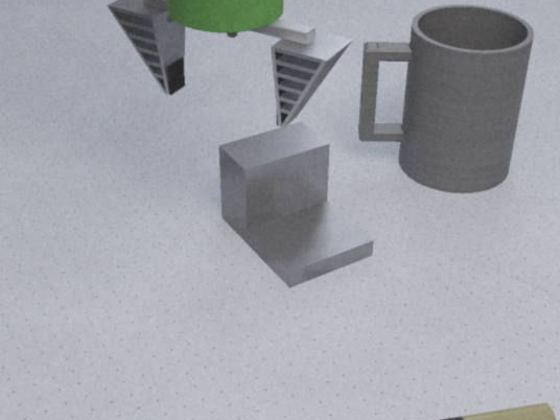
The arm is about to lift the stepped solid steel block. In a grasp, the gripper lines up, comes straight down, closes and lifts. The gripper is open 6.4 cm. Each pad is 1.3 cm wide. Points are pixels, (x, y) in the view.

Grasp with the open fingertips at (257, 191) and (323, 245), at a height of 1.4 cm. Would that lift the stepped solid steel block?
No
